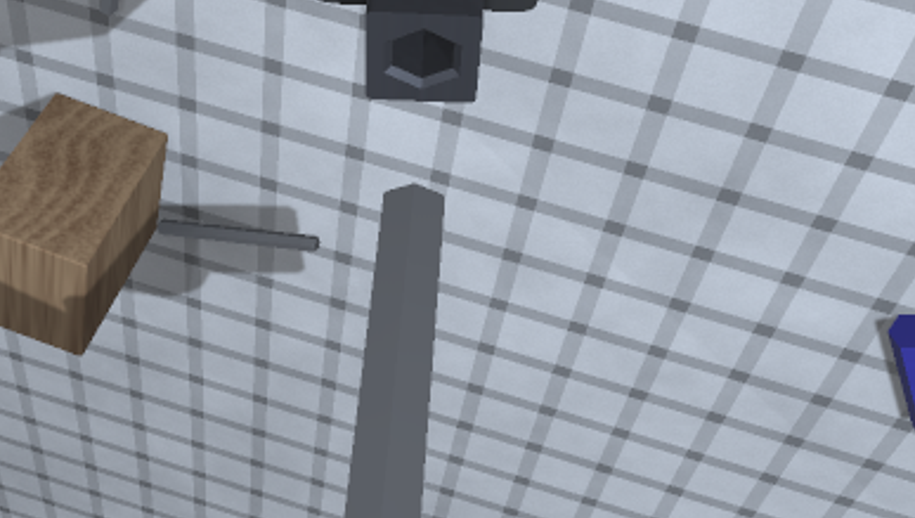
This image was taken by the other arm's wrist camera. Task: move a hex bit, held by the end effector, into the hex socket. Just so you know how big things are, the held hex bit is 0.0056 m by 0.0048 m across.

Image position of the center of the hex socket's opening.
(422, 59)
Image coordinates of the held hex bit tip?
(414, 200)
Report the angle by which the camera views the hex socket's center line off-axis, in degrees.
46
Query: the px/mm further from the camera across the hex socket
8.6
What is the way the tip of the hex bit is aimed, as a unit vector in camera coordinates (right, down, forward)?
[0.04, -0.70, 0.71]
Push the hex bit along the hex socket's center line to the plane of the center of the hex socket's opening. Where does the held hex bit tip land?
(418, 119)
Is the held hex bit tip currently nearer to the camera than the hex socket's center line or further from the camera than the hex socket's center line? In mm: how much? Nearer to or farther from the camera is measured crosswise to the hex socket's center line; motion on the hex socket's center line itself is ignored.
7.4 mm further
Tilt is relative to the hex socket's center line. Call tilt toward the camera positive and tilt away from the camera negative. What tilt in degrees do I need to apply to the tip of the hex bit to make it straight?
-2°
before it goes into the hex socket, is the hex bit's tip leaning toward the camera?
yes
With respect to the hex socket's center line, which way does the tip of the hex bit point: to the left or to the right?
right
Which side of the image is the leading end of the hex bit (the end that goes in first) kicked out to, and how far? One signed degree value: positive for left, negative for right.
-2°
